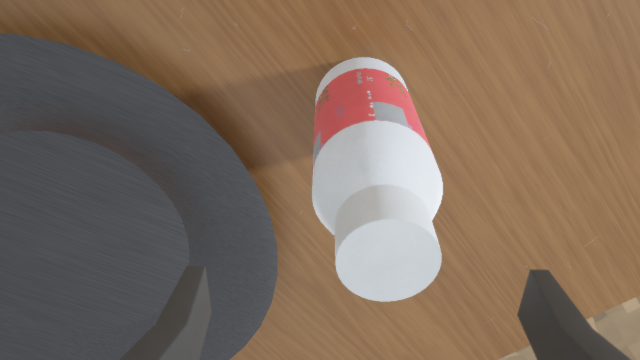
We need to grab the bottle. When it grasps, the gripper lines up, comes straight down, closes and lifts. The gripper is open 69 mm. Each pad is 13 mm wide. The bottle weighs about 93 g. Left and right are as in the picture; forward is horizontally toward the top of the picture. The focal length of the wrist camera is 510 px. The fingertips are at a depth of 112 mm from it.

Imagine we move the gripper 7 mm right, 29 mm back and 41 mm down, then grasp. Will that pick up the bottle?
No.
